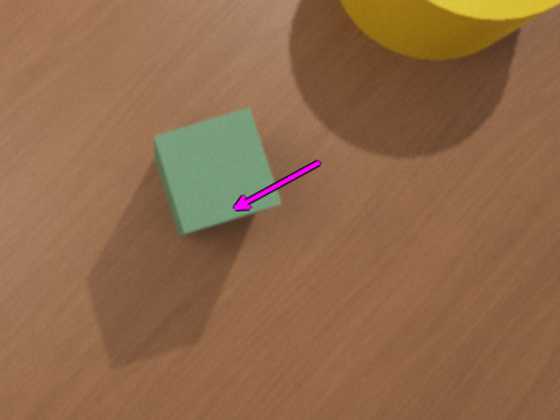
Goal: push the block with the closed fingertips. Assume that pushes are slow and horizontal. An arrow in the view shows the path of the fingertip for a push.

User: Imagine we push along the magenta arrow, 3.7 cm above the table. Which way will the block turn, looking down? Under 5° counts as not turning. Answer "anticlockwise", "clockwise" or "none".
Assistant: clockwise
